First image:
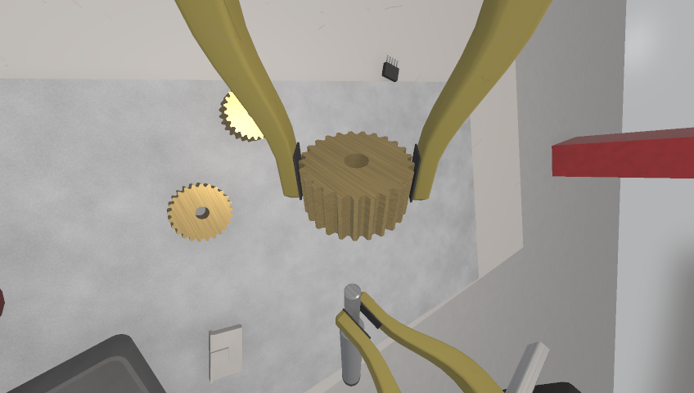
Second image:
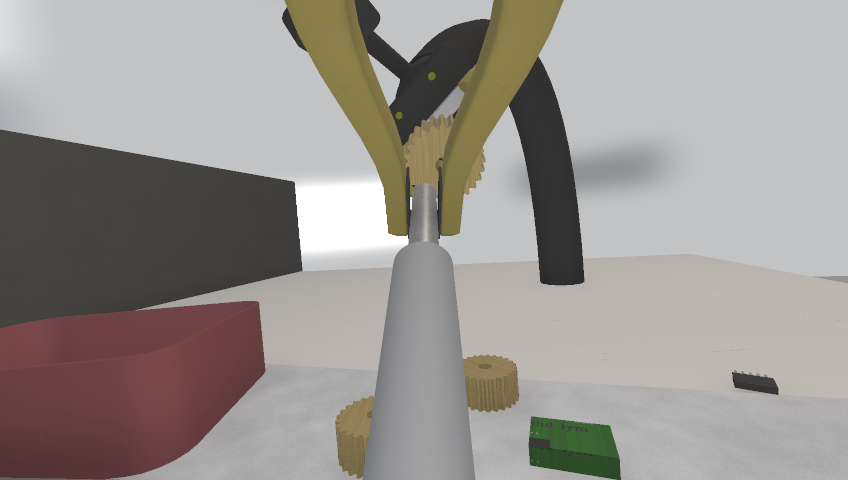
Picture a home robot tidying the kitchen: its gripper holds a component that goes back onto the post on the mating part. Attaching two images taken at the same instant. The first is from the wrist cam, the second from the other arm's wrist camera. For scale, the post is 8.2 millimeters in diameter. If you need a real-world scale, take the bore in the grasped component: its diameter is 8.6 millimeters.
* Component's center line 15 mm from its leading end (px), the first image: (356, 170)
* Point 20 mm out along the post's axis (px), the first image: (352, 267)
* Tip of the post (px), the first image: (352, 290)
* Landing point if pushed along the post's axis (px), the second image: (449, 212)
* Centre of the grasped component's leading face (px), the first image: (355, 200)
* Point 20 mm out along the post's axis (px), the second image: (424, 172)
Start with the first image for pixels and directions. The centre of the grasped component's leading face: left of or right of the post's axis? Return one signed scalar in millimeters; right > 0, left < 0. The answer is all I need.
0.5
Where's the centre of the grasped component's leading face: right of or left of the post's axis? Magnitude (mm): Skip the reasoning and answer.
Right, 0.5 mm
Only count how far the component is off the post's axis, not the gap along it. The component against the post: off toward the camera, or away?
away
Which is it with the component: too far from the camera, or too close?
Too far from the camera, 11.9 mm.
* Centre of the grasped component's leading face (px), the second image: (444, 165)
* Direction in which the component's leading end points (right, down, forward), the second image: [-0.01, 0.54, -0.84]
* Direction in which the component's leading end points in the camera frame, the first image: [0.00, 0.73, 0.68]
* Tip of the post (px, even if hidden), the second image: (424, 193)
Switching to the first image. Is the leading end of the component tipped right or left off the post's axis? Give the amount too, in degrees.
Left, 0.4 degrees
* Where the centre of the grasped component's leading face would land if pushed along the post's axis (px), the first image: (353, 268)
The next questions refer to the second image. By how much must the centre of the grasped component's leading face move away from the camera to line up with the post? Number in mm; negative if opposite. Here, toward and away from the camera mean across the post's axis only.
-8.3
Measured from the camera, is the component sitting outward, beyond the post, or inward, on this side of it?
Outward
